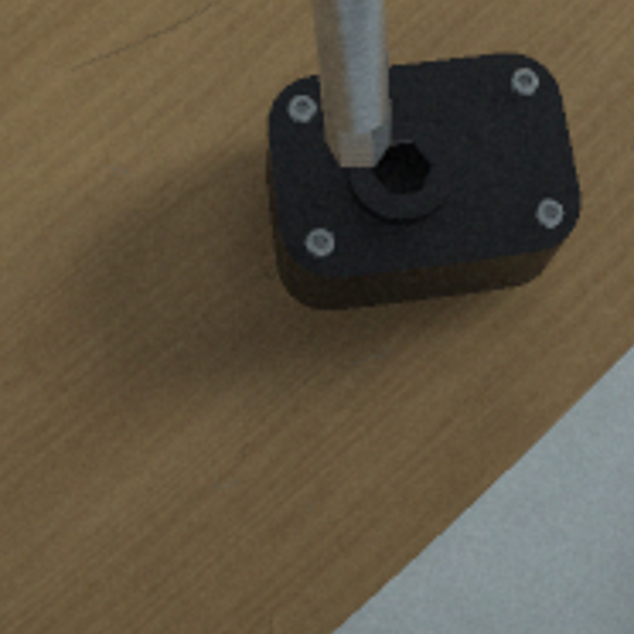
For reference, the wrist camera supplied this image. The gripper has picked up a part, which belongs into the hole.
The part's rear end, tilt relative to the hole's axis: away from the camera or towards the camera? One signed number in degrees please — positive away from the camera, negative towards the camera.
8

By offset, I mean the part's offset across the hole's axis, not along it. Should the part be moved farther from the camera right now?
Yes

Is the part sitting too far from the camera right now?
No

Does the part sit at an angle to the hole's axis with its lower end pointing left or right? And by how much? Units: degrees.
8 degrees right

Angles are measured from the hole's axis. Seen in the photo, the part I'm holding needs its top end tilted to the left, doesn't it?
No

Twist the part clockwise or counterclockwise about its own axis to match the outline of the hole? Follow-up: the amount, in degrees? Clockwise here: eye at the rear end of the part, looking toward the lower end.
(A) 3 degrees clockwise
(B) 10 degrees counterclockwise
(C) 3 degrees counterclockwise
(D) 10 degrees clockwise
B

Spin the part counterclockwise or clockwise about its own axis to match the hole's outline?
counterclockwise

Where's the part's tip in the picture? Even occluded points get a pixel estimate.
(358, 144)

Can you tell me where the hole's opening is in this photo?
(402, 167)

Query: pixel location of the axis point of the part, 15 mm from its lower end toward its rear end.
(354, 83)

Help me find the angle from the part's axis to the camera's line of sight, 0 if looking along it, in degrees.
28

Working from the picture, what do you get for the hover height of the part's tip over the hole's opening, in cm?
3.6

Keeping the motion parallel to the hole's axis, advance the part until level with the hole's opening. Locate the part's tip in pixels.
(341, 225)
